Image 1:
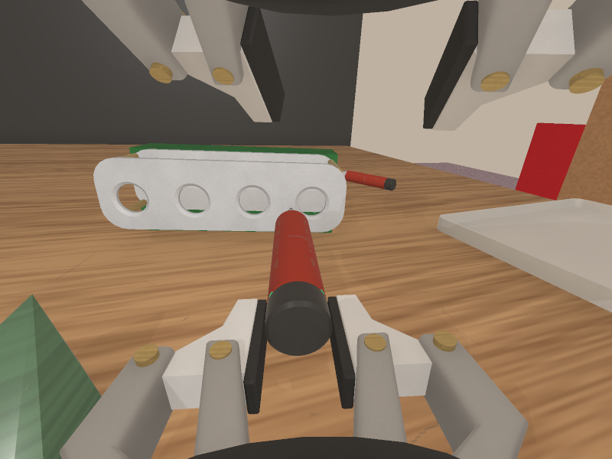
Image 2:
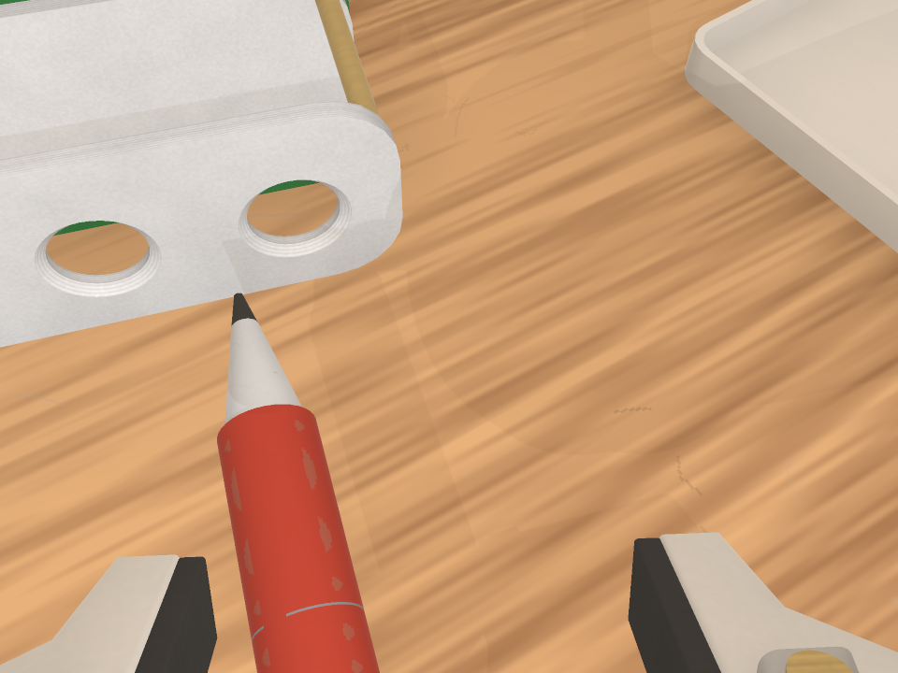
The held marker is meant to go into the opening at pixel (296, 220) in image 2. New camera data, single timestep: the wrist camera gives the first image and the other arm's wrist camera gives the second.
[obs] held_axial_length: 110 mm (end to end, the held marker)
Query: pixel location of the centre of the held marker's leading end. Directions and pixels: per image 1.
(290, 209)

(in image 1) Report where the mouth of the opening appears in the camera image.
(312, 203)

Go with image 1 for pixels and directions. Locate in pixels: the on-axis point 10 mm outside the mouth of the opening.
(313, 208)

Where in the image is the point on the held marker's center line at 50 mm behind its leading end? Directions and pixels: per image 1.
(292, 240)

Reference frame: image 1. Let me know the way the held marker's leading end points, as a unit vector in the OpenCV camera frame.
[-0.07, -0.35, 0.94]

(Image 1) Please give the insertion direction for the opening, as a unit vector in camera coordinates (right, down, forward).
[-0.05, -0.38, 0.92]

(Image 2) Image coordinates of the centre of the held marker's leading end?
(238, 295)

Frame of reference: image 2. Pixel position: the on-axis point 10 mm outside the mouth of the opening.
(305, 257)

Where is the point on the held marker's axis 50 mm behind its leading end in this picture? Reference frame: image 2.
(288, 530)

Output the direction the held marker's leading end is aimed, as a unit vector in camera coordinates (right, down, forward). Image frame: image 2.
[-0.29, -0.79, 0.54]

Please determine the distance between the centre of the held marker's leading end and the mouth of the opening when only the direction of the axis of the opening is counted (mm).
16.7 mm

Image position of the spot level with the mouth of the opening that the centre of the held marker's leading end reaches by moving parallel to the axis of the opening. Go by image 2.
(225, 231)

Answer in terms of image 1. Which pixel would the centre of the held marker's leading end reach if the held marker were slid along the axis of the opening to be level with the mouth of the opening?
(291, 201)

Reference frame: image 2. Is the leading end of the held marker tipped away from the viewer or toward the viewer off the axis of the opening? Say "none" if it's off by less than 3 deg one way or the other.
none

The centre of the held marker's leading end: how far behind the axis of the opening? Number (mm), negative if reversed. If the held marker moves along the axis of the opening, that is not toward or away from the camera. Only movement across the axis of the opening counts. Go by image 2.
-0.8

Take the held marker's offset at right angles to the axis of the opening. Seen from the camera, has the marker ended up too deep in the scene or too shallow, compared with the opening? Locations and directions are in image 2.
Too shallow

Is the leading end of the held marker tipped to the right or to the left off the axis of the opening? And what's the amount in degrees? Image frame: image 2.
left, 1 deg

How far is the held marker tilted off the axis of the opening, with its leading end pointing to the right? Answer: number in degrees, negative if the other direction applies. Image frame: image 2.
-1

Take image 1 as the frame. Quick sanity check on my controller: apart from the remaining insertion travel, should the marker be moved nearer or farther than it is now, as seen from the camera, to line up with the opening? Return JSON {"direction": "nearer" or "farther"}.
{"direction": "farther"}

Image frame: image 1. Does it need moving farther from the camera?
Yes.

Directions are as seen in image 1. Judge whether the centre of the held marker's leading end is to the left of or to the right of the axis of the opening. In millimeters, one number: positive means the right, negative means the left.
-13.9

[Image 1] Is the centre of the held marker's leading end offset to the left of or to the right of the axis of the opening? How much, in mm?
left, 13.9 mm
